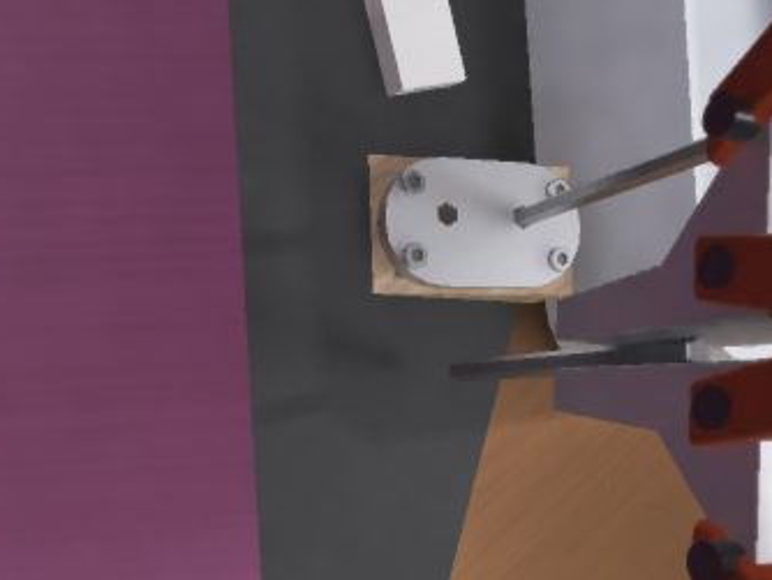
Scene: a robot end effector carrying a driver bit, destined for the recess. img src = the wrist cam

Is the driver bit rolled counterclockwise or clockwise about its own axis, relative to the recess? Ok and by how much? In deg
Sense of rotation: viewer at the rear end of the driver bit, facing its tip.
Can't tell exactly from this view: somewhere between 16° clockwise and 15° counterclockwise. I'd look again from closer, or from another side.

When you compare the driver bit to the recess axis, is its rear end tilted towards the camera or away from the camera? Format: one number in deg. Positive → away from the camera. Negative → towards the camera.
-3

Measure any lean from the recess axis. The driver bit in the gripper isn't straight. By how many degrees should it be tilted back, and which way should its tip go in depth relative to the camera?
3°, tip toward the camera

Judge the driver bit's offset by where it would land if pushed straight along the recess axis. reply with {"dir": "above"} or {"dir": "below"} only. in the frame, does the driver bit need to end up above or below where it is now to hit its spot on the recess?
{"dir": "above"}

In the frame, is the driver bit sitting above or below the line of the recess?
Below

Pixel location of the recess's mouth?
(447, 214)

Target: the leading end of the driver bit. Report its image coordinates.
(456, 371)

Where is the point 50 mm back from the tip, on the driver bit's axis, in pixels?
(611, 359)

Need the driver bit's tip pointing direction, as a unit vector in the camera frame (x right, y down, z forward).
[-0.28, 0.01, 0.96]

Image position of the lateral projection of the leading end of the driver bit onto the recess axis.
(451, 212)

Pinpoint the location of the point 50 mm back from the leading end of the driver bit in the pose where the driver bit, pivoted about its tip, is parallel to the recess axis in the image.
(629, 360)

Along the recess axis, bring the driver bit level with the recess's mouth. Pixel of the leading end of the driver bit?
(452, 371)

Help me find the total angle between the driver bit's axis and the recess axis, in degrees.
3°
